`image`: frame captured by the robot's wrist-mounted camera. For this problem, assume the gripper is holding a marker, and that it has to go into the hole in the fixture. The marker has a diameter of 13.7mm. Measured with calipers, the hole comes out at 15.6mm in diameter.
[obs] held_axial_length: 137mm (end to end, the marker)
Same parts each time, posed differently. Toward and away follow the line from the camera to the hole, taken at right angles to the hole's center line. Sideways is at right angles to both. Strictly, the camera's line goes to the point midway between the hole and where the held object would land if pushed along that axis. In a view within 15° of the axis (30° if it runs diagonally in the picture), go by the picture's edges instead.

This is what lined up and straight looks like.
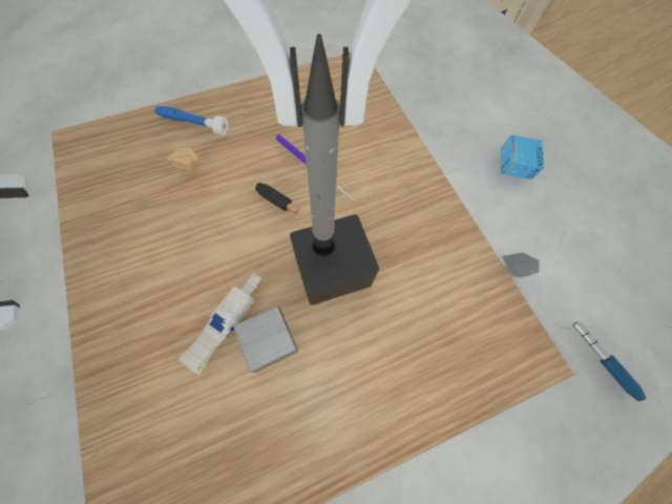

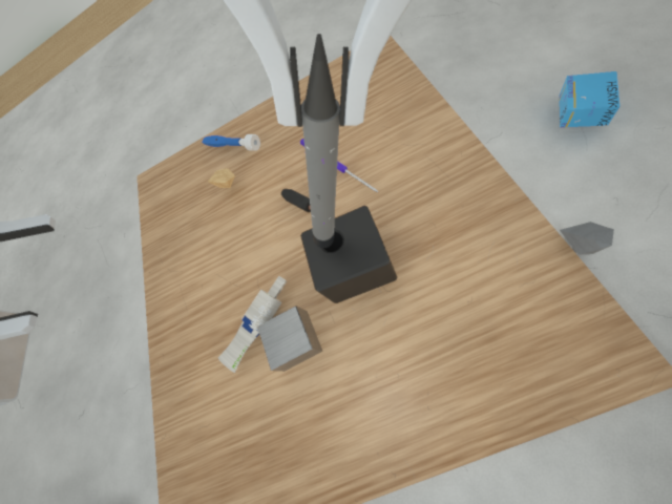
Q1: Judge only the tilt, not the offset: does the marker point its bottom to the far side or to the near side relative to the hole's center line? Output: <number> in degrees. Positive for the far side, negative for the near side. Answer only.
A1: 12
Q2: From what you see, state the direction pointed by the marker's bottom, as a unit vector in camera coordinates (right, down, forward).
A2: [-0.02, 0.38, 0.92]

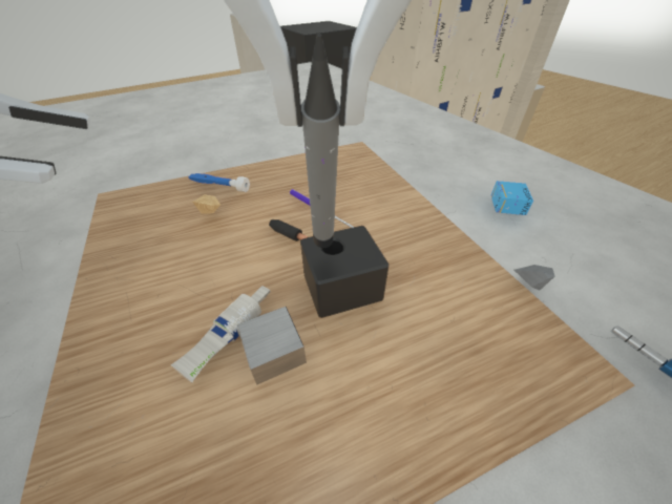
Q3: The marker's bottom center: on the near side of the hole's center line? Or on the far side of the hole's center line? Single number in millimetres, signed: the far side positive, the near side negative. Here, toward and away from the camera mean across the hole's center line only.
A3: -7.2
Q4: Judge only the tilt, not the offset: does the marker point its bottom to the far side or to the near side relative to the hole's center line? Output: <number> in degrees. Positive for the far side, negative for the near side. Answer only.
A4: 24
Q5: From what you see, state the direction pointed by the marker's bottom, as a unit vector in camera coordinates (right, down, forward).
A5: [-0.02, 0.38, 0.92]
